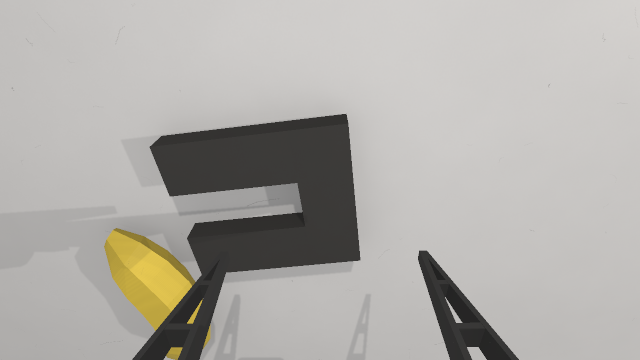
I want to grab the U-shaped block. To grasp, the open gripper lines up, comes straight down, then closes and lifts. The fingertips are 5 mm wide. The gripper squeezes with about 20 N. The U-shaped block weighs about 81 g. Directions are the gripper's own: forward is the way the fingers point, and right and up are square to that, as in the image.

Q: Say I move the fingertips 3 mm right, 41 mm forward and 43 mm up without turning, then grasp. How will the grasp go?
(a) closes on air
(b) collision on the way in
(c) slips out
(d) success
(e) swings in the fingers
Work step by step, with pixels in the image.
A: Open fingertips: (243, 129) and (415, 127)
Their height above the table: 9 mm
Way in: a finger hits the U-shaped block at (235, 137).
Answer: b
